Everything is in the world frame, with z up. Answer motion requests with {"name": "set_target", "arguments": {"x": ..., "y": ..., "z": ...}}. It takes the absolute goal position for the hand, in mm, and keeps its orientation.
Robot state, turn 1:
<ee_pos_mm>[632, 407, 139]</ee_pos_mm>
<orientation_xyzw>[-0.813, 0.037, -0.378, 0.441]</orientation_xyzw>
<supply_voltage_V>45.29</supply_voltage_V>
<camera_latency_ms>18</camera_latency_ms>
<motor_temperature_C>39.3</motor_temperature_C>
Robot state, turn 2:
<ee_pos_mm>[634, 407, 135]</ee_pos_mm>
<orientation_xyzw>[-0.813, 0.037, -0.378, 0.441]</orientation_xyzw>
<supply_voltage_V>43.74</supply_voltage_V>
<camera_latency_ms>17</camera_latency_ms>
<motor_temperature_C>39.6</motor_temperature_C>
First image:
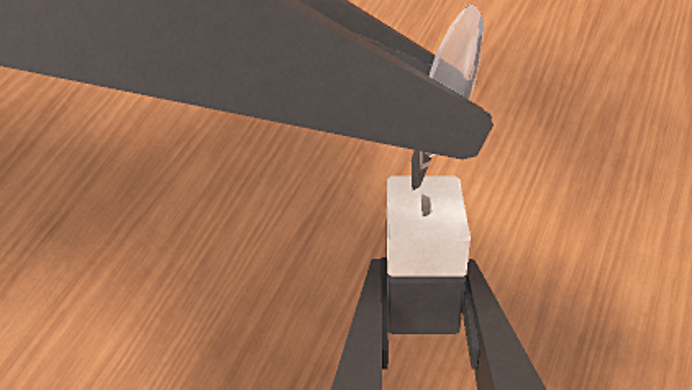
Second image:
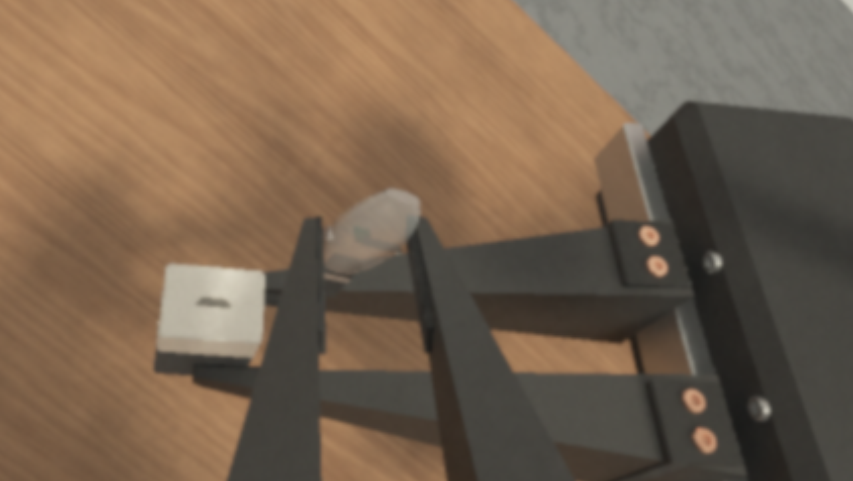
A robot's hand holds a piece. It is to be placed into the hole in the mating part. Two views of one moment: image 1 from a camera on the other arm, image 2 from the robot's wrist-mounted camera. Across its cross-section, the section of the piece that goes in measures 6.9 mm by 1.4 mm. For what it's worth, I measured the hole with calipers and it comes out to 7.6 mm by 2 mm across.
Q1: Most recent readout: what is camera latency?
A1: 17 ms
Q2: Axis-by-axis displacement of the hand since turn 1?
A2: [2, 0, -4]
